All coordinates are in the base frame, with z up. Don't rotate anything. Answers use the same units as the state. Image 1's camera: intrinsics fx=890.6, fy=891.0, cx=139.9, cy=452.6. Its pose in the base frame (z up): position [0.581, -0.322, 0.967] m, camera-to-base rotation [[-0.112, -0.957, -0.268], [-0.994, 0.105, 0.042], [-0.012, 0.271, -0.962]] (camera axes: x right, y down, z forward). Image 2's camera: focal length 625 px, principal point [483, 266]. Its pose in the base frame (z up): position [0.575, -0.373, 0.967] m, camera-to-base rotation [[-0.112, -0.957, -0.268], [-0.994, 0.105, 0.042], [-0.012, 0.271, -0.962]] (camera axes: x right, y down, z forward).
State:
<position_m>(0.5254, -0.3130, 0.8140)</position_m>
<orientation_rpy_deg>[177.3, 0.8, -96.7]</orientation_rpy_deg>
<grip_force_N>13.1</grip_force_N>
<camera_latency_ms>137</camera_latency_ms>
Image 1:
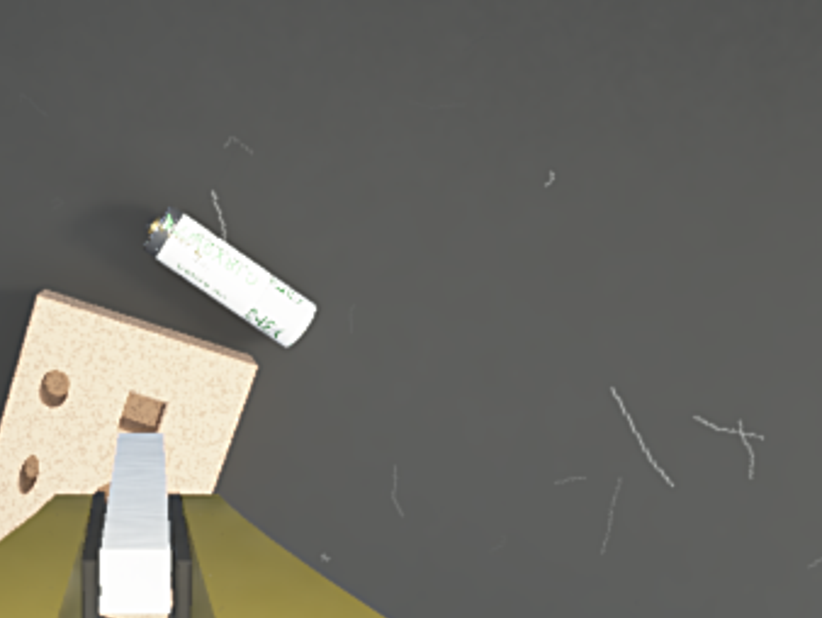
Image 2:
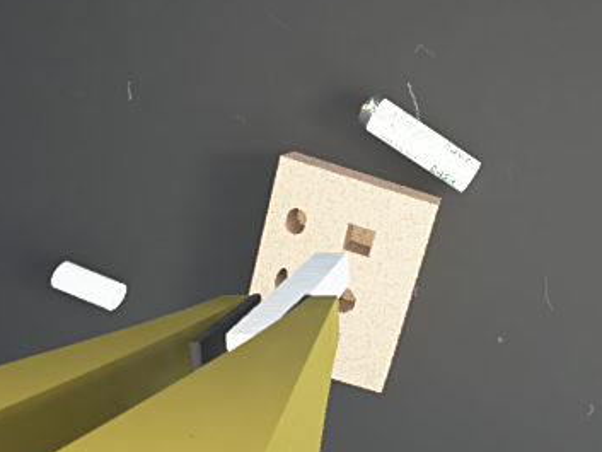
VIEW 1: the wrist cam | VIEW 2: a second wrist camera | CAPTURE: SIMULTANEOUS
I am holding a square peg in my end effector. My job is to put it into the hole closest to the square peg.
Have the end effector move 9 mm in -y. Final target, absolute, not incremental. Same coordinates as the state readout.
(0.5254, -0.3220, 0.8140)

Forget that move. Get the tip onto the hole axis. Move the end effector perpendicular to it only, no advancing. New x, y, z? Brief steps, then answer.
Now at (0.5254, -0.3130, 0.8140)
Move by (-0.0008, 0.0004, 0.0000)
x: 0.5254 - 0.0008 = 0.5246
y: -0.3130 + 0.0004 = -0.3126
z: 0.8140 + 0.0000 = 0.8140
=> (0.5246, -0.3126, 0.8140)
